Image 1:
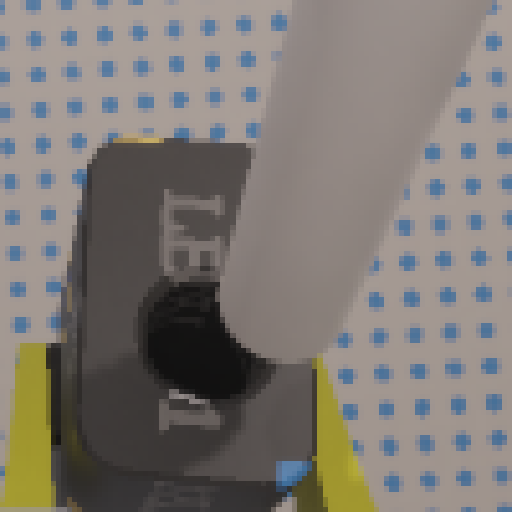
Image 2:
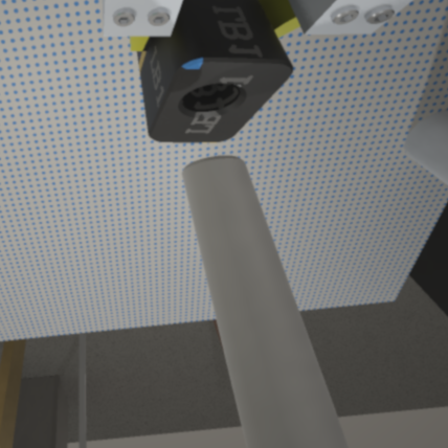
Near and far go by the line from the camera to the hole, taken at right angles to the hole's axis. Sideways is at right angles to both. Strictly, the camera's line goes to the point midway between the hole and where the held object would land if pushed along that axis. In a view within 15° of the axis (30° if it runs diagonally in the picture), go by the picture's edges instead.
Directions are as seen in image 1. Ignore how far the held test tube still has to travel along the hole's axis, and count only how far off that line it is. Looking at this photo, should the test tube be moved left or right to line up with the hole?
It should be moved left.
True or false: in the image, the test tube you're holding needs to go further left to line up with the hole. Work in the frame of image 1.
True
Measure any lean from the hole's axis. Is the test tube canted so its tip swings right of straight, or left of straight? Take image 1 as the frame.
Right
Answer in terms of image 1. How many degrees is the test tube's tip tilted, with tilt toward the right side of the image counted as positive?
4°
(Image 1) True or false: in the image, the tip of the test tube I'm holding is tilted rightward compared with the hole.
True
